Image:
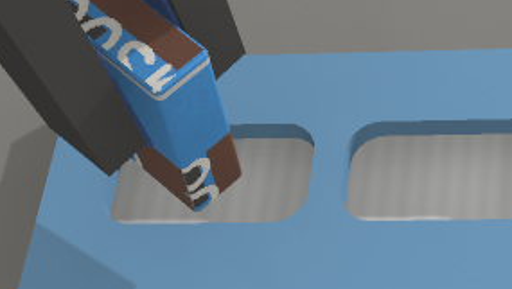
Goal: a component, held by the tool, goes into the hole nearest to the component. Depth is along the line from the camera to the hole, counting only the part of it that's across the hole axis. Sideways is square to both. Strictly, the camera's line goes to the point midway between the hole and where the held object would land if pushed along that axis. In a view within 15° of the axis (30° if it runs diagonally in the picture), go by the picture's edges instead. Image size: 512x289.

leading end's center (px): (169, 151)
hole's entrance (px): (209, 172)
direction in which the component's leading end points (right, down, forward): [0.04, 0.62, 0.78]
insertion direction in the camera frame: [0.11, 0.62, 0.78]
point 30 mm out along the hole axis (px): (151, 43)
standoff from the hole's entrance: 0.0077 m
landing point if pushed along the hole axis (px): (183, 181)
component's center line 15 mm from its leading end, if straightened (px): (138, 87)
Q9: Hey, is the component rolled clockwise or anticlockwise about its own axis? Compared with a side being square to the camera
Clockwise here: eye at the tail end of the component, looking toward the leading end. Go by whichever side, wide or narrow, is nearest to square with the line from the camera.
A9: anticlockwise
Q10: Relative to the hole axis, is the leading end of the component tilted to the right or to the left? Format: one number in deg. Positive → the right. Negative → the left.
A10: -4
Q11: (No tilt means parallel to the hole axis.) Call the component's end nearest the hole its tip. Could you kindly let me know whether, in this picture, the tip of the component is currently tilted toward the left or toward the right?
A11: The tip is tilted toward the left.
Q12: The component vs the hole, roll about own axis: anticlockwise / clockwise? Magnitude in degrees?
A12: 39° clockwise
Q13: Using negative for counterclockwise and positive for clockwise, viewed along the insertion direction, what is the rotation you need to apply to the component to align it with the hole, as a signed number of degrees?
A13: -39°
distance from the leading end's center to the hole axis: 0.0038 m
